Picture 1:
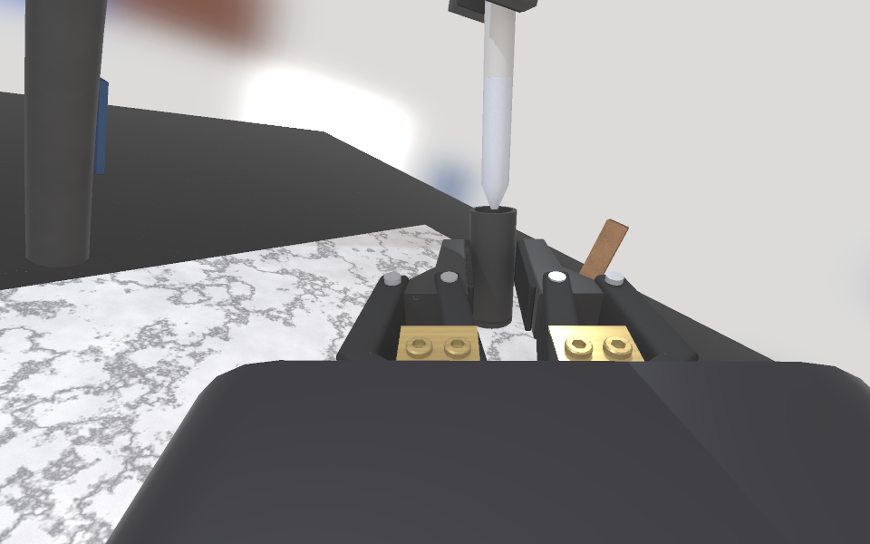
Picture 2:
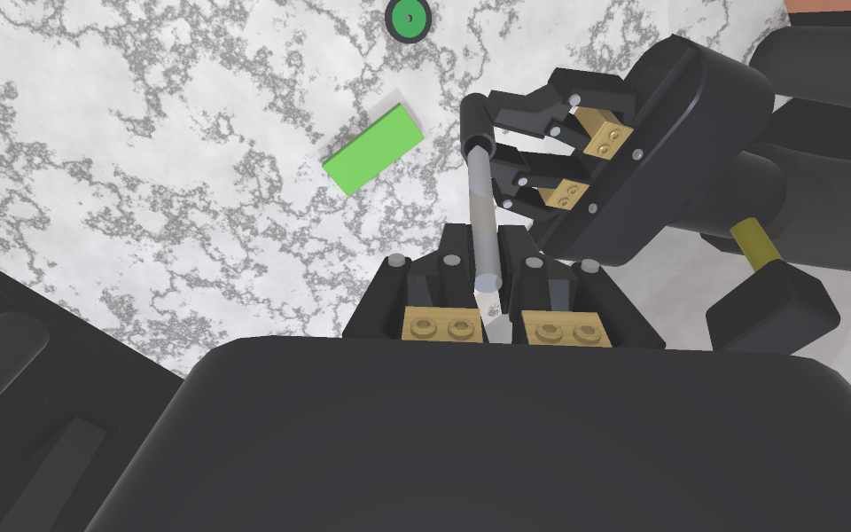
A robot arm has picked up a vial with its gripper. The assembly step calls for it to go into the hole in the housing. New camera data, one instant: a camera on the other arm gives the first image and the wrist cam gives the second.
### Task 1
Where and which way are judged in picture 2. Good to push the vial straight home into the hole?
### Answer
Yes. It's lined up and straight, so slide it straight in.
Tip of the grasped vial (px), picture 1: (494, 208)
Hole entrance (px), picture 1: (493, 209)
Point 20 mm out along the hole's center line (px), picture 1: (495, 145)
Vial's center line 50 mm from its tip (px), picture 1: (499, 36)
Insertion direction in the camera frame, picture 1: [0.01, 0.95, 0.30]
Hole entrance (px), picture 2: (478, 148)
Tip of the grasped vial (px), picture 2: (477, 147)
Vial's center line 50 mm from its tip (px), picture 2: (483, 223)
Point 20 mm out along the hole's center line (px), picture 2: (480, 175)
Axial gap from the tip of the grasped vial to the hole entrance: 0 mm
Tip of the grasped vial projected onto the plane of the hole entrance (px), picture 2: (477, 147)
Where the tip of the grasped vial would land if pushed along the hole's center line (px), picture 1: (494, 209)

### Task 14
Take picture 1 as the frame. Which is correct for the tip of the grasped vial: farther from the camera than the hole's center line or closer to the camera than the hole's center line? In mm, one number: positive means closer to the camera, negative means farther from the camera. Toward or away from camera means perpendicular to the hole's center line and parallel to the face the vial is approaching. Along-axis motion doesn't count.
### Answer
-1
